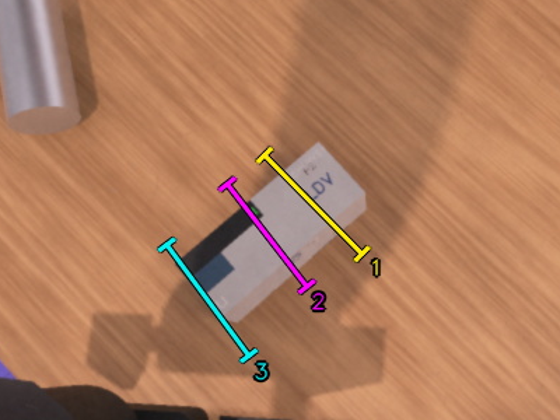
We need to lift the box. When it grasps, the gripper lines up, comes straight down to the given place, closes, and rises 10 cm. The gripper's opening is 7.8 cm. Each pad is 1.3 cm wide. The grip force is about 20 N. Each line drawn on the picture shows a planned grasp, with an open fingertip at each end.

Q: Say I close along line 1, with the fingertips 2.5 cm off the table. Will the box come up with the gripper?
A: Yes
